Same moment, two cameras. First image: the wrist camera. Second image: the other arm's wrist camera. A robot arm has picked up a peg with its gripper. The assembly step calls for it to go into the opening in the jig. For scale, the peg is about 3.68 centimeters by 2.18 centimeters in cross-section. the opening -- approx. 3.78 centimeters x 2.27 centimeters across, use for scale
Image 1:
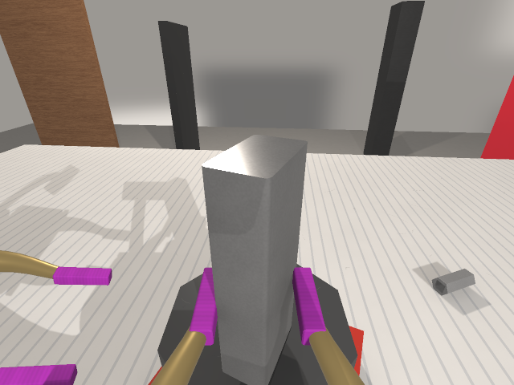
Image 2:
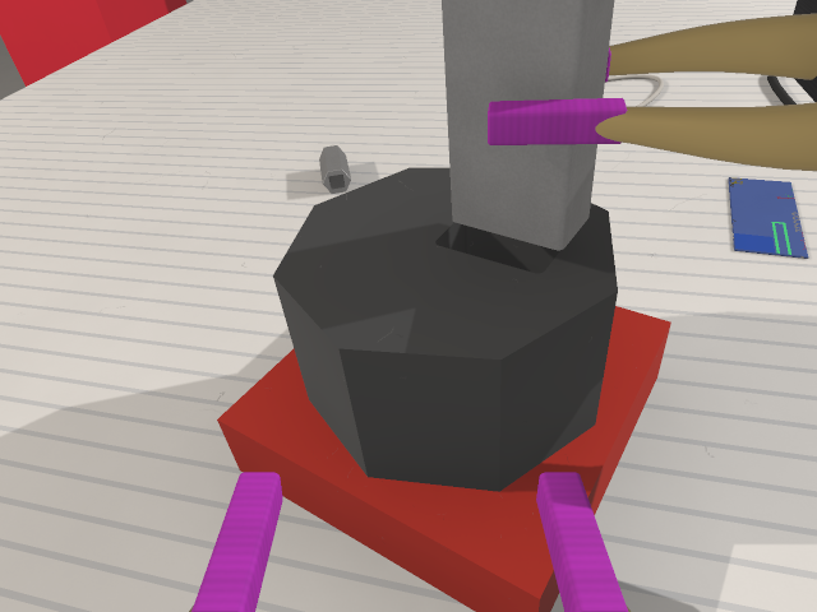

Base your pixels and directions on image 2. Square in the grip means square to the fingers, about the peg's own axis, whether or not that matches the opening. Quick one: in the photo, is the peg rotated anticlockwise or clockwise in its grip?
It's rotated clockwise in its grip.
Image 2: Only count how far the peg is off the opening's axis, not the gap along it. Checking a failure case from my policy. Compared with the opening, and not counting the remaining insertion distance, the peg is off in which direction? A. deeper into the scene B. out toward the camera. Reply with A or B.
B
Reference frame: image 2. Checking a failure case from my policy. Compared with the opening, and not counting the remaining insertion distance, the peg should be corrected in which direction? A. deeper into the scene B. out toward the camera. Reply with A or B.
A
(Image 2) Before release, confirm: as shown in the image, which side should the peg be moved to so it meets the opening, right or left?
Left
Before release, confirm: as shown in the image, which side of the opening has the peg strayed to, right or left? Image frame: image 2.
Right
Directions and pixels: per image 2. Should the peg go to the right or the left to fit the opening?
It should go to the left.
